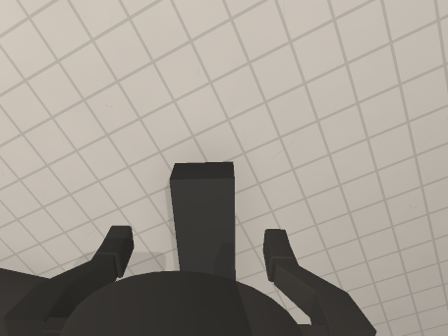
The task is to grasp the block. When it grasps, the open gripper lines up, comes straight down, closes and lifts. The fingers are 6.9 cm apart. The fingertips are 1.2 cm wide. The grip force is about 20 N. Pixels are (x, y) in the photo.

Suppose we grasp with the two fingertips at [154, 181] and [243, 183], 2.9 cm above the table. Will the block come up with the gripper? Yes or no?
Yes
